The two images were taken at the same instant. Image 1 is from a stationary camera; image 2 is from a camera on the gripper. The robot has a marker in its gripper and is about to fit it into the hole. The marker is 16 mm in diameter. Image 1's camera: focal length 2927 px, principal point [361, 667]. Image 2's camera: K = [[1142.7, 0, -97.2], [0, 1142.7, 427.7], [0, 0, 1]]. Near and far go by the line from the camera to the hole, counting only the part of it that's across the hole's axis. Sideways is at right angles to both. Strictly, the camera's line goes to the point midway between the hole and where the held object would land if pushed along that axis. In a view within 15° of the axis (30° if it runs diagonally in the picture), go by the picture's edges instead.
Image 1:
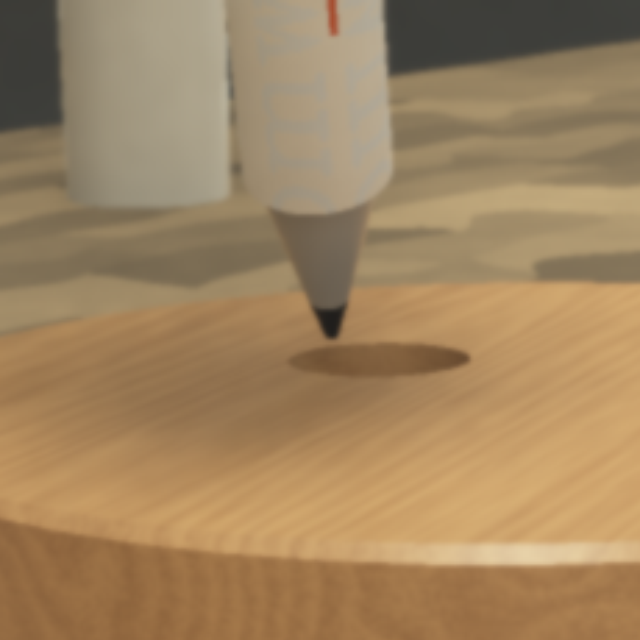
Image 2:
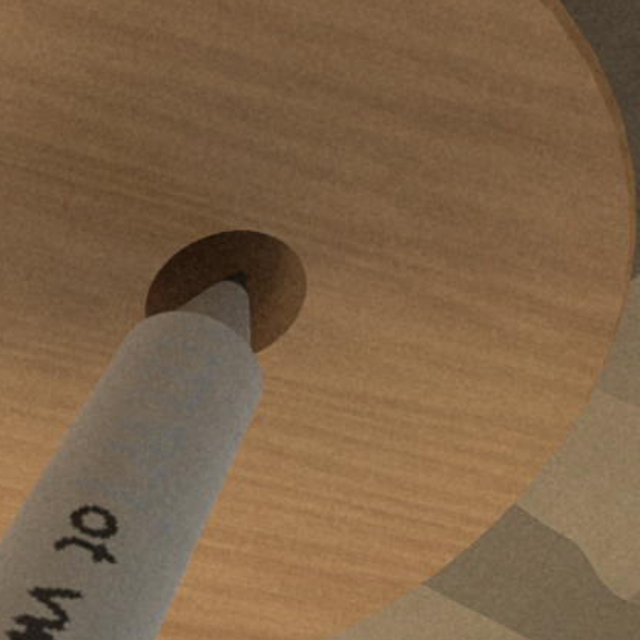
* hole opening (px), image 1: [379, 359]
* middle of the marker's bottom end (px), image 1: [331, 335]
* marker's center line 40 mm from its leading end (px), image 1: [305, 25]
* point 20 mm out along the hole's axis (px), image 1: [376, 179]
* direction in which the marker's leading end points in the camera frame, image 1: [0.06, 0.71, 0.70]
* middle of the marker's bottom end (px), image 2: [240, 276]
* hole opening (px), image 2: [225, 300]
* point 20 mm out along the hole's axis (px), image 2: [265, 397]
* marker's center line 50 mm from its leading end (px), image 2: [104, 534]
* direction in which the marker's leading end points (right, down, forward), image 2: [0.46, -0.58, 0.68]
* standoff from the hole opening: 2.6 mm
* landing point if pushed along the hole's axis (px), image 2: [235, 264]
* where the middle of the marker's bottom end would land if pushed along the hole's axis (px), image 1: [332, 358]
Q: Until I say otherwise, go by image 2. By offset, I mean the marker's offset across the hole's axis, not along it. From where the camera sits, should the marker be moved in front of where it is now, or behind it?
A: behind
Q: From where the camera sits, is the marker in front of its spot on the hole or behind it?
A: in front
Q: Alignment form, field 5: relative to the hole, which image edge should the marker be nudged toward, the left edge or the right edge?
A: Left edge
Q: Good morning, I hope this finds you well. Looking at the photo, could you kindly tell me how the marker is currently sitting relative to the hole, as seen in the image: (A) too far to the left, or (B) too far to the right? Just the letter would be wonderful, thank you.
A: B
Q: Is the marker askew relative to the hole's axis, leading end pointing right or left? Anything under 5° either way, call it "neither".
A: right
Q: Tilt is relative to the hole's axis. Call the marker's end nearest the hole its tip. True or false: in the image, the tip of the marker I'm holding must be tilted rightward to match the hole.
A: False
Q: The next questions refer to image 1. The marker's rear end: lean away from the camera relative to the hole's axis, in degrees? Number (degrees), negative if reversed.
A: -28
